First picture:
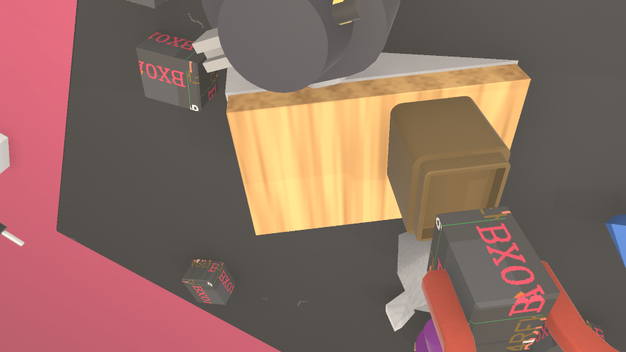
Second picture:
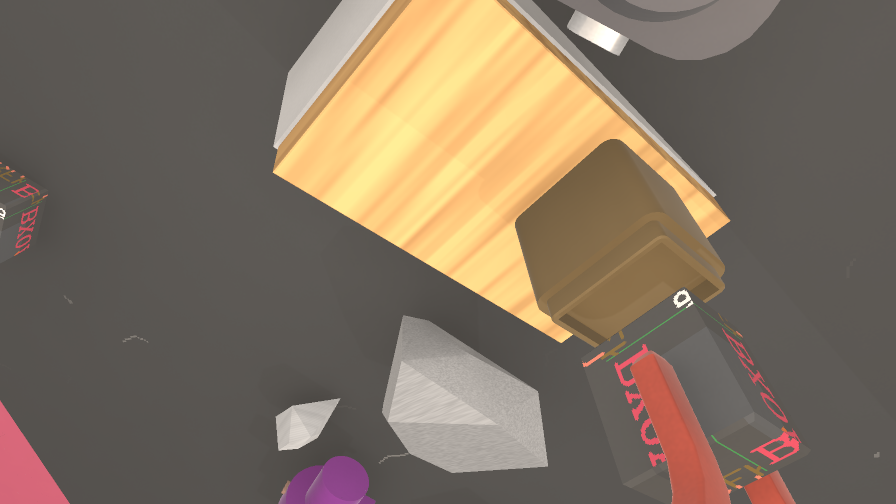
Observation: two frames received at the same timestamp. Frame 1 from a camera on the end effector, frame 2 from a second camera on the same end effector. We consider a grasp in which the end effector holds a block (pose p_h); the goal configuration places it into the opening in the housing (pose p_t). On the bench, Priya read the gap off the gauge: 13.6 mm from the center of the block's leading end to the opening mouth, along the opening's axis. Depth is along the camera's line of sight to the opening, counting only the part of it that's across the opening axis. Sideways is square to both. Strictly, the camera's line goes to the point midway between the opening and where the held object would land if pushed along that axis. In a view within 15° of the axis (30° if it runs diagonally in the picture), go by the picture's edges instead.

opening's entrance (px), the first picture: [460, 205]
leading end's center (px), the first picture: [463, 238]
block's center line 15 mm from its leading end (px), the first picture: [485, 285]
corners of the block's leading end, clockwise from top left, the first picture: [438, 213], [501, 206], [484, 259], [428, 266]
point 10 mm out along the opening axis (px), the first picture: [473, 231]
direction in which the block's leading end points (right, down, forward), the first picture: [-0.09, -0.65, 0.75]
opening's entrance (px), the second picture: [638, 304]
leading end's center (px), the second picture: [657, 340]
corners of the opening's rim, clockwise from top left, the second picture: [558, 319], [661, 242], [719, 289], [619, 357]
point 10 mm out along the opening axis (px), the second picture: [655, 341]
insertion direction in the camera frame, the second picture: [-0.09, -0.65, 0.75]
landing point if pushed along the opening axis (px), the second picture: [633, 289]
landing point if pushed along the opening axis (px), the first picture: [446, 202]

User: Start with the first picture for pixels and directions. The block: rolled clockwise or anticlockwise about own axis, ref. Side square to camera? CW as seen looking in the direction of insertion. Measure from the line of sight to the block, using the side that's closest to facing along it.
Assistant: clockwise

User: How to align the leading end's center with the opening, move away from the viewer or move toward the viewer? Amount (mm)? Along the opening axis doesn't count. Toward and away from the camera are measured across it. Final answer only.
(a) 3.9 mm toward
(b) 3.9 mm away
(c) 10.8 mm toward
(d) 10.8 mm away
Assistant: b

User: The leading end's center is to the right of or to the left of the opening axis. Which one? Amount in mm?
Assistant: left, 3.3 mm

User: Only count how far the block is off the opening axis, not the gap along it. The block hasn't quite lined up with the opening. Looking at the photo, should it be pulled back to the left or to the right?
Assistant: It should be pulled back to the right.

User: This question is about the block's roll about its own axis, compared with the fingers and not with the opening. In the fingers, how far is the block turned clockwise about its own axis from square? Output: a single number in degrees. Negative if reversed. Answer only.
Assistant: 0
